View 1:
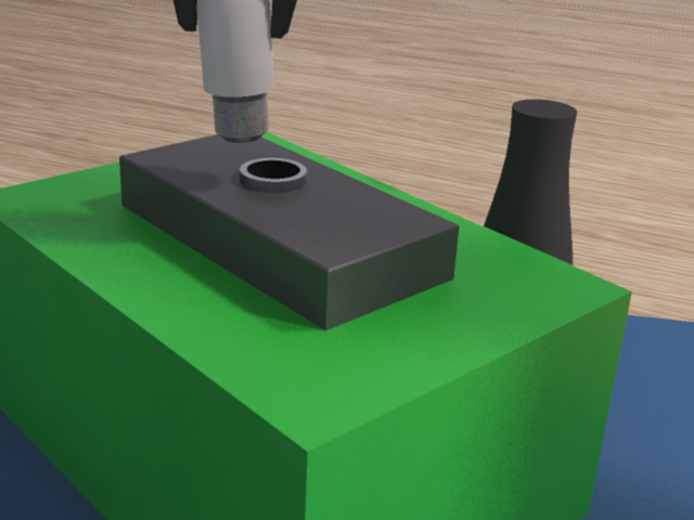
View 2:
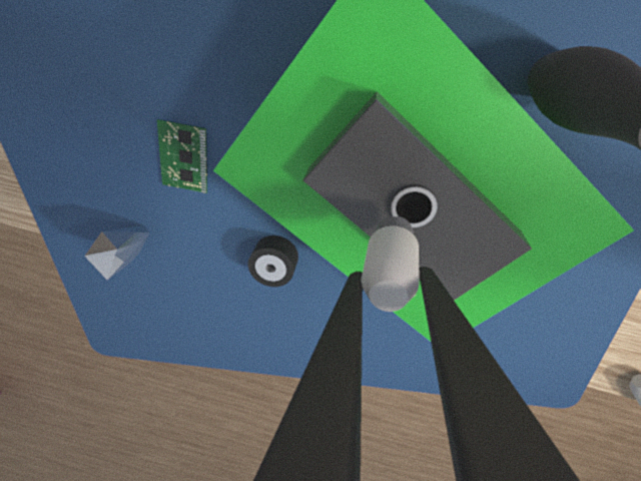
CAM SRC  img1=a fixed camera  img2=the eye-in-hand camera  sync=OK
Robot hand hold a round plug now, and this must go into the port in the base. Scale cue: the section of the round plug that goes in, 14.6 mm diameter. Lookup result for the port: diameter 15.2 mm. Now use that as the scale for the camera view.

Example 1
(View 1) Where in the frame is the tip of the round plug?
[242, 137]
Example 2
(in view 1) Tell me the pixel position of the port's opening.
[273, 169]
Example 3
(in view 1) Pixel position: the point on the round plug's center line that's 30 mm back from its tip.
[234, 26]
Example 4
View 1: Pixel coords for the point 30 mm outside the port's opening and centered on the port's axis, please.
[275, 64]
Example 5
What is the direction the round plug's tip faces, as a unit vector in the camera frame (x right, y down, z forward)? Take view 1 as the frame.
[0.02, 0.90, 0.43]
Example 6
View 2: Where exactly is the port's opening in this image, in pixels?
[413, 207]
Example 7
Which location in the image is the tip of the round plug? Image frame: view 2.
[394, 229]
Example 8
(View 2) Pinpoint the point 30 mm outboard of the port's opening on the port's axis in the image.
[419, 245]
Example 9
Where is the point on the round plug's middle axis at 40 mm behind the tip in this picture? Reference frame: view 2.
[388, 290]
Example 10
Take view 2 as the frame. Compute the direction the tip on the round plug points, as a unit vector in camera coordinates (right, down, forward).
[0.21, -0.51, 0.83]
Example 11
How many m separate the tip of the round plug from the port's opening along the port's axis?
0.0106 m
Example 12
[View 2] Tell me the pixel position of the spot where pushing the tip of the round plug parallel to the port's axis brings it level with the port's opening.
[394, 217]
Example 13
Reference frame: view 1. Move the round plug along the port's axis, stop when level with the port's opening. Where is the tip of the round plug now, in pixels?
[242, 173]
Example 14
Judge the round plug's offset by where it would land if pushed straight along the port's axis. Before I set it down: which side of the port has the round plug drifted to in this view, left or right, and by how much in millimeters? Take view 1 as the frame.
Left, 8.6 millimeters
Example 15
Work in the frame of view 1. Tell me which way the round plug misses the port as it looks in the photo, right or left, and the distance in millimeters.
Left, 8.6 millimeters
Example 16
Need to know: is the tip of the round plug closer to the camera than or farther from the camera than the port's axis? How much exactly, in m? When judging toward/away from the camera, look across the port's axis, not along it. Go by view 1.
closer, 0.0034 m
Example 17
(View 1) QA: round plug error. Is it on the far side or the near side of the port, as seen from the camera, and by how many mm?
Near side, 3.4 mm
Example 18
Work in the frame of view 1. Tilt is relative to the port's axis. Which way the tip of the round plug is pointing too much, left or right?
It points too much to the right.
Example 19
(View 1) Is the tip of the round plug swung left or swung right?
It's swung right.
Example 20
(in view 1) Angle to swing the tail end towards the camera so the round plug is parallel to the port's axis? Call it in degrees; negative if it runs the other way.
1
